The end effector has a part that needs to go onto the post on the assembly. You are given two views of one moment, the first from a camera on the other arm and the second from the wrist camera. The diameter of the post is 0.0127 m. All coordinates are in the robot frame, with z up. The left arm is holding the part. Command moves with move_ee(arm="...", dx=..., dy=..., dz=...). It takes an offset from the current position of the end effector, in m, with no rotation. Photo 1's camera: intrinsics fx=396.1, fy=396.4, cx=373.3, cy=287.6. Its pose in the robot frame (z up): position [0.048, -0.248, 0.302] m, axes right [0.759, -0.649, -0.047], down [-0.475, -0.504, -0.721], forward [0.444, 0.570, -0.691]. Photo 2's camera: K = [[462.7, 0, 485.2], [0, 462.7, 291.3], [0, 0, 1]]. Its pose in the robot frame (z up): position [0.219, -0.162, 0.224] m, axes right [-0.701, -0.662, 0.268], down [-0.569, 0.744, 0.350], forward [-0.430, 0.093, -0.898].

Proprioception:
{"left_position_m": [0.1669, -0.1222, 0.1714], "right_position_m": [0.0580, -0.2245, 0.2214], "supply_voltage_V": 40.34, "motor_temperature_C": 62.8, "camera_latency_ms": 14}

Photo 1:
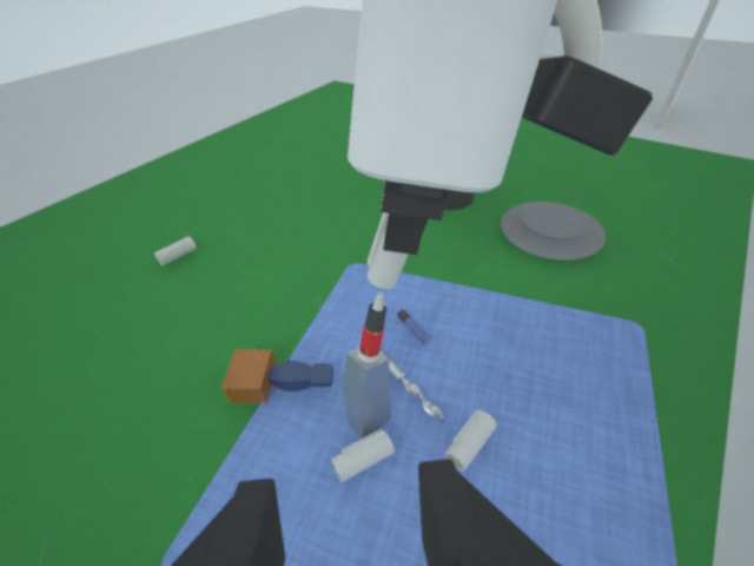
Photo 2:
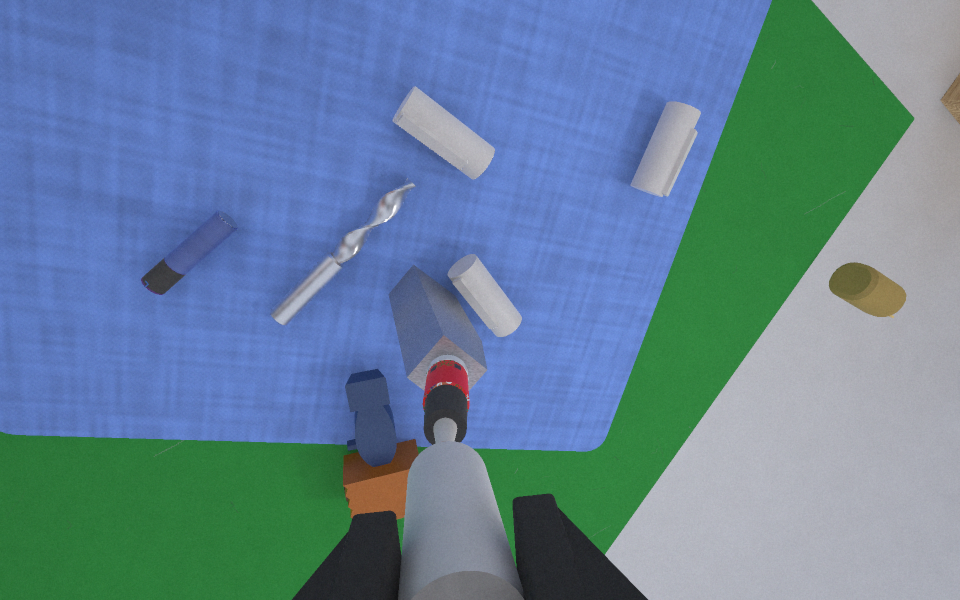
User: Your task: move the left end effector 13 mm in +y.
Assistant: move_ee(arm="left", dx=0.0000, dy=0.0130, dz=0.0000)
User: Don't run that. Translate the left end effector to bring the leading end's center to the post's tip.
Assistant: move_ee(arm="left", dx=-0.0016, dy=-0.0003, dz=-0.0113)
